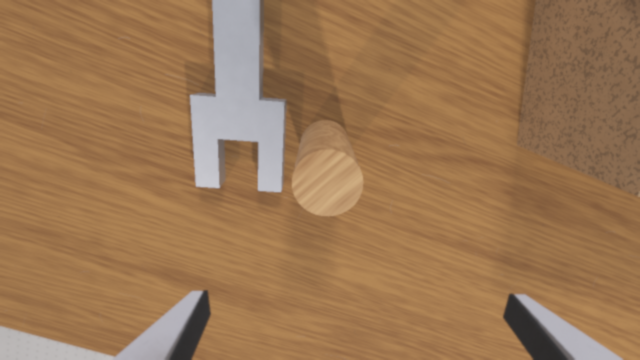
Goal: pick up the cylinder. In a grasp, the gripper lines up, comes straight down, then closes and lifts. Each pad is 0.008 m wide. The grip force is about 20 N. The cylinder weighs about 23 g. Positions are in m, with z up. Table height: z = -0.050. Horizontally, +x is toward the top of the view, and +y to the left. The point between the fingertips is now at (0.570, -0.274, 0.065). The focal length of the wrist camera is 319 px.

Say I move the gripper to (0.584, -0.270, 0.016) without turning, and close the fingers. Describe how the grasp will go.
The fingers miss it, and close on air.

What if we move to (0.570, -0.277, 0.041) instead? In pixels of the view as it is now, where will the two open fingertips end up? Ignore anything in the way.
(244, 248) and (474, 251)
